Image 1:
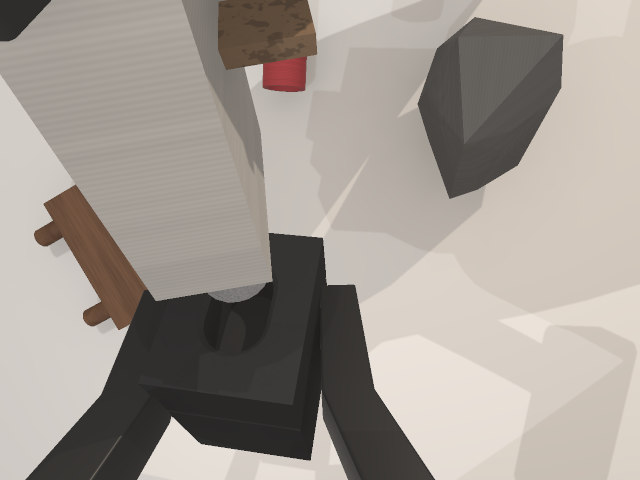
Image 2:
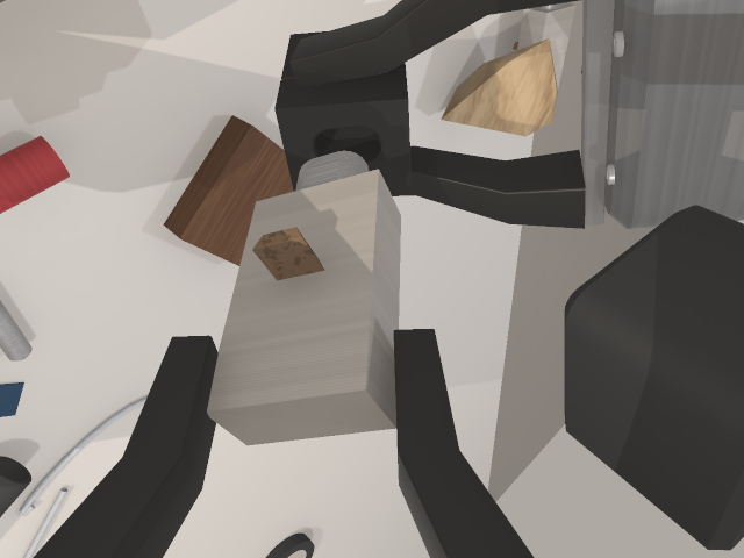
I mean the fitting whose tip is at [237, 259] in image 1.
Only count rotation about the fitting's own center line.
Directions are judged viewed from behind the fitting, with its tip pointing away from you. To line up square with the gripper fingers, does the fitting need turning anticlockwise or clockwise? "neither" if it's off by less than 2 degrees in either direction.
Clockwise
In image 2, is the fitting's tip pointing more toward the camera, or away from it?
Away
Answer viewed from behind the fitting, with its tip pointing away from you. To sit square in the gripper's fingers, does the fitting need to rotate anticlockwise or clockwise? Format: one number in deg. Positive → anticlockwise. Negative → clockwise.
-18
